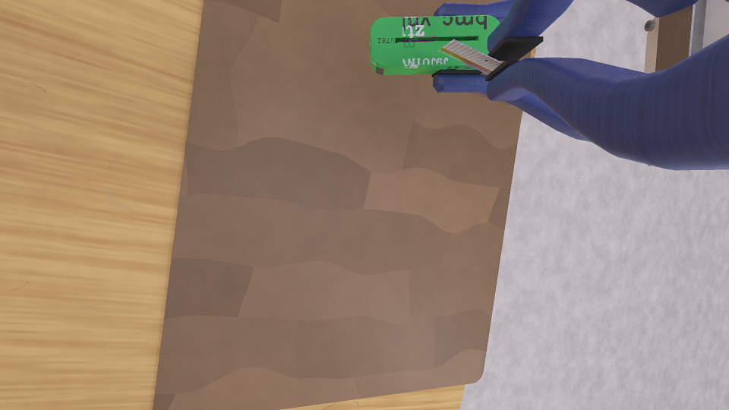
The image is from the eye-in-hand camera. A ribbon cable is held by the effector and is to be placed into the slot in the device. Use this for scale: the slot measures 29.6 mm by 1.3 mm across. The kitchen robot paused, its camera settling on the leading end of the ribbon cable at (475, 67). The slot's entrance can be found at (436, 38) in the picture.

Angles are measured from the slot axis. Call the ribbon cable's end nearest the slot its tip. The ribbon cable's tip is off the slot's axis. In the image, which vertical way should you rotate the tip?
Down

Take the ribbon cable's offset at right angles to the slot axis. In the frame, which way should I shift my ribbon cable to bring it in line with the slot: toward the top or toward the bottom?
top

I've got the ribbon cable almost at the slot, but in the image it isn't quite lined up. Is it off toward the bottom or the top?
bottom

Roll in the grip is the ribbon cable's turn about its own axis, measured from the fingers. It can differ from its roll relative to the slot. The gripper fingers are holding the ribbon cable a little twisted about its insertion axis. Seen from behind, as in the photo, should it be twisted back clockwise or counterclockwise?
Counterclockwise

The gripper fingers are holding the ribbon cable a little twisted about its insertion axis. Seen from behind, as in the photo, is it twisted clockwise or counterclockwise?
Clockwise

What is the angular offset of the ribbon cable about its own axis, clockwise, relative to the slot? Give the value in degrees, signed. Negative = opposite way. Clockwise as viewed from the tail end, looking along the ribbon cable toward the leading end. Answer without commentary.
25.1

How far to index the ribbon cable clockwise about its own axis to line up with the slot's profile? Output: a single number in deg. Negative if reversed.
-25.1

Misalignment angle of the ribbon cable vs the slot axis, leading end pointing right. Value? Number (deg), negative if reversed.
1.5

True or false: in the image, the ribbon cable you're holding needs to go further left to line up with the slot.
True

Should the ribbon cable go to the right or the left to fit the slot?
It should go to the left.
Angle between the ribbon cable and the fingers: 11.8°
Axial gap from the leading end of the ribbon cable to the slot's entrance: 3.4 mm
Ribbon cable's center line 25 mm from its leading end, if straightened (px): (498, 49)
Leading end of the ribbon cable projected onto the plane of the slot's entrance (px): (473, 69)
